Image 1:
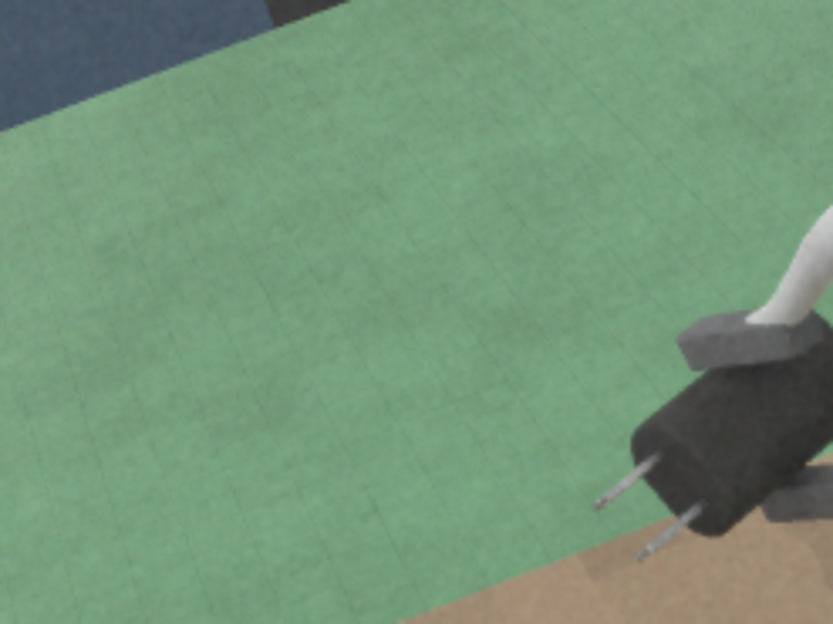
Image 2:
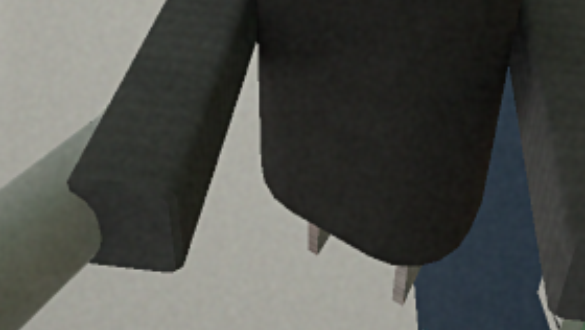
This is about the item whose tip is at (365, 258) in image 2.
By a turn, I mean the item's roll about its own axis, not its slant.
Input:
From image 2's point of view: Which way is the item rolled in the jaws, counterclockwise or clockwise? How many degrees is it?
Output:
clockwise, 24°
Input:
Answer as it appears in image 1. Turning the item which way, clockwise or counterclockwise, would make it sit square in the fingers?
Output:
clockwise
